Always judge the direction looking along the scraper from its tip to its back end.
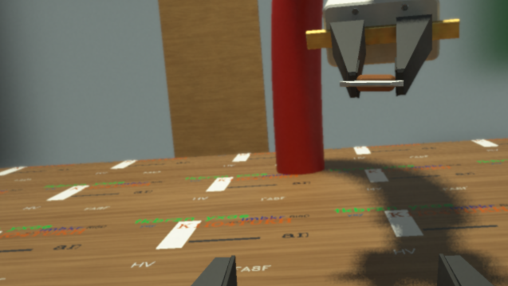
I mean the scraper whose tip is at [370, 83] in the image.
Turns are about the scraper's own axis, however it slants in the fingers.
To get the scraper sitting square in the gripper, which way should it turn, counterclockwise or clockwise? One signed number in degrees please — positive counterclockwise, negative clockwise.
2.9
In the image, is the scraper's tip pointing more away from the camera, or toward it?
toward
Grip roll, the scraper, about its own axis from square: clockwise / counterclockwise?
clockwise
